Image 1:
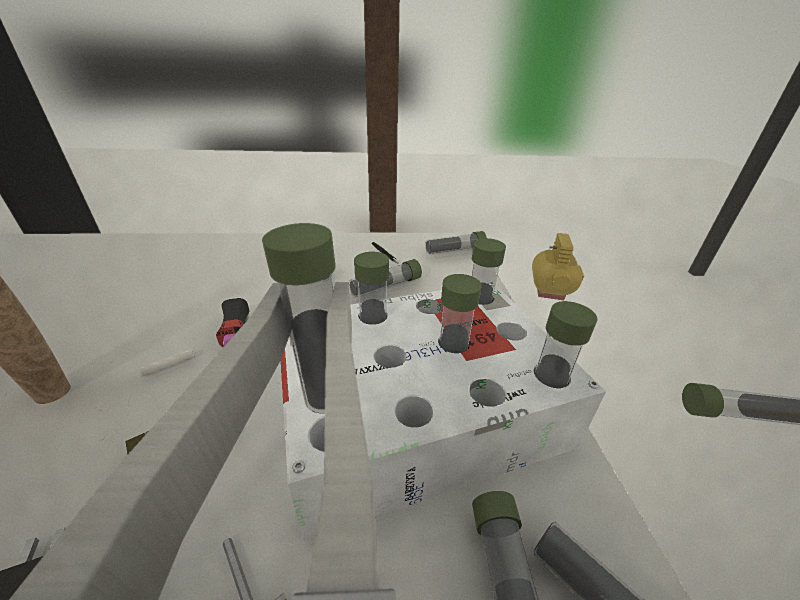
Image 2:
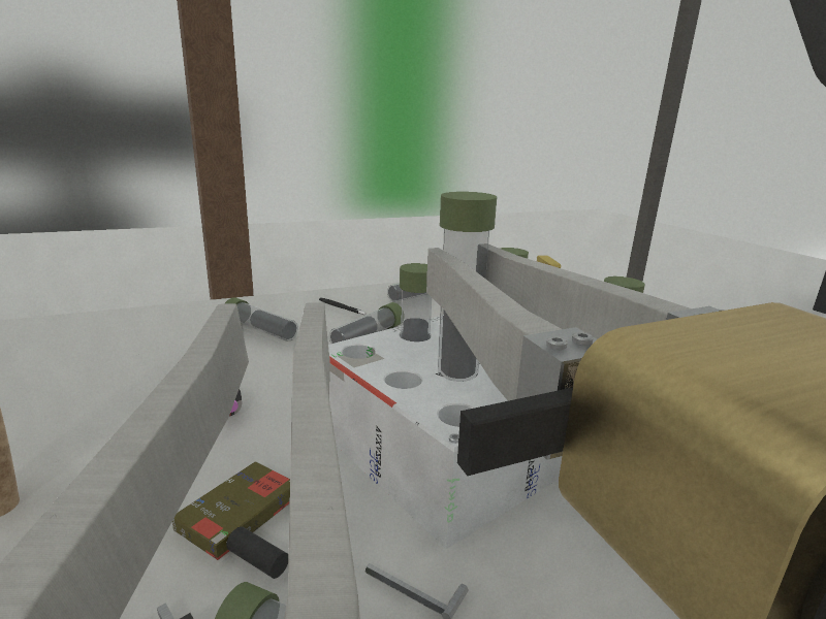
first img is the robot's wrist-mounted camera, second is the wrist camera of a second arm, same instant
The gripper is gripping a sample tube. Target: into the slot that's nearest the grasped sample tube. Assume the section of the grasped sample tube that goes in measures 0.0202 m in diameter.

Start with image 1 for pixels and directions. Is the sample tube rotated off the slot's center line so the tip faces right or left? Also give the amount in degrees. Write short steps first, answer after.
Tip at [325, 397]
50 mm back along its center line: [311, 317]
If it were straight, that would be at [314, 316]
The difference has a component of 3.1 px left
At about 2.49 px/mm, that's 3.1 / 2.49 = 1.2 mm
Its top leans asin(1.2 / 50) = 1° that way, so its tip points right
Answer: Right, 1°
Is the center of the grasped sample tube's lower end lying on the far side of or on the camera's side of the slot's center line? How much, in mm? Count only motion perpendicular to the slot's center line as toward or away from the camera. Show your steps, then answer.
Image 1: tip at [325, 397], slot at [330, 432]
Image 2: tip at [457, 372], slot at [459, 414]
Let g be the gap along the axis, d the offset away from image 1's camera, and s the offset to the right in image 1
s ≈ 0.2 mm
In image 1 it looks 16.2 mm out along the axis: 0.6 g + 0.8 d = 16.2
In image 2 it looks 20.4 mm out along the axis: 0.85 g + 0.37 d + 0.36 s = 20.4
Solving: g = 22.4 mm, d = 3.4 mm
Answer: Far side, 3.4 mm
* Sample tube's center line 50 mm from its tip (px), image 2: [463, 276]
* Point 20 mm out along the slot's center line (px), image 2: [461, 379]
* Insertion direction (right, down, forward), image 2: [-0.04, 0.93, 0.36]
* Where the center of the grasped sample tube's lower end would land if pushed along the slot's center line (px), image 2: [454, 411]
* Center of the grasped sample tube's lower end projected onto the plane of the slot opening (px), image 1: [329, 426]
